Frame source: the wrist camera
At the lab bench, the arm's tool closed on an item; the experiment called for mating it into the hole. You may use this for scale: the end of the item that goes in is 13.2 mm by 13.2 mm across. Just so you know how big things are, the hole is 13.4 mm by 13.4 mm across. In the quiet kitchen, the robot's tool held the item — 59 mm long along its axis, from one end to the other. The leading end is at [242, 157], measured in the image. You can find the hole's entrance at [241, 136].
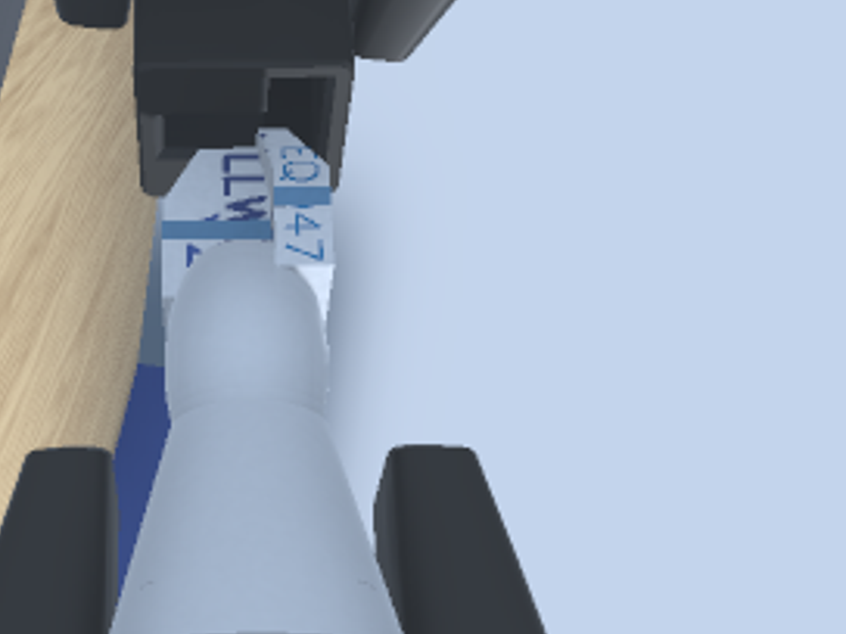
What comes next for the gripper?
It's lined up and straight, so guide it straight in.

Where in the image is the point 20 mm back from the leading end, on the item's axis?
[245, 364]

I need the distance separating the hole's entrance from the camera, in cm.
12.4 cm

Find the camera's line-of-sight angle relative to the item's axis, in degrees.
53

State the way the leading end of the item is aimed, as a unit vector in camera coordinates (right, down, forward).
[0.00, -0.92, 0.40]

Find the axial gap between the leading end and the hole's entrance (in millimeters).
2

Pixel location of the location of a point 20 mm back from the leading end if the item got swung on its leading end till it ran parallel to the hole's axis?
[245, 364]

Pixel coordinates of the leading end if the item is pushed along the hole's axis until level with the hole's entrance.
[241, 136]

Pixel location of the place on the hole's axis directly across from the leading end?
[242, 157]

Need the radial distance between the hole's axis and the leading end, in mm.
0
